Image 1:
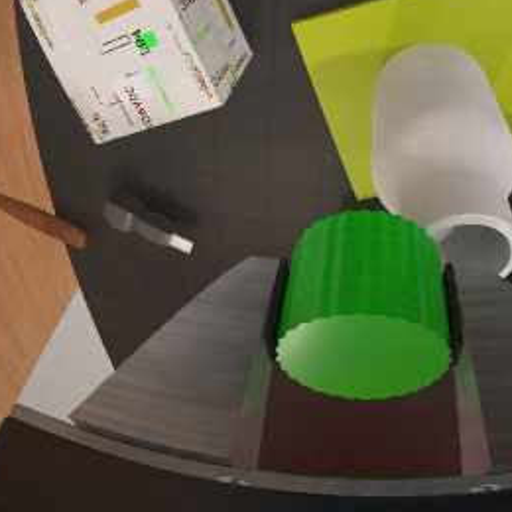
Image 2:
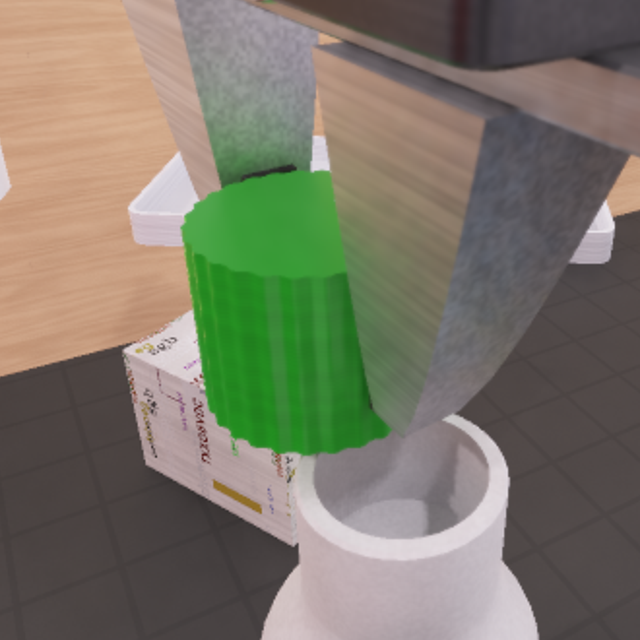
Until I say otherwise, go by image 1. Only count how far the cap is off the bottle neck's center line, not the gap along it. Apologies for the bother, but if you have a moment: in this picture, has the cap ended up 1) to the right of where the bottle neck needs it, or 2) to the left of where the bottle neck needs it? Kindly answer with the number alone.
2
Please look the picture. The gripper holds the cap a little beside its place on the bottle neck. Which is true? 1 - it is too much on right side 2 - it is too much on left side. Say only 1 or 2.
2
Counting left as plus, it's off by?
23.4 mm
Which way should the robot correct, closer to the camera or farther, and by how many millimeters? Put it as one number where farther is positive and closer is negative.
+3.3 mm
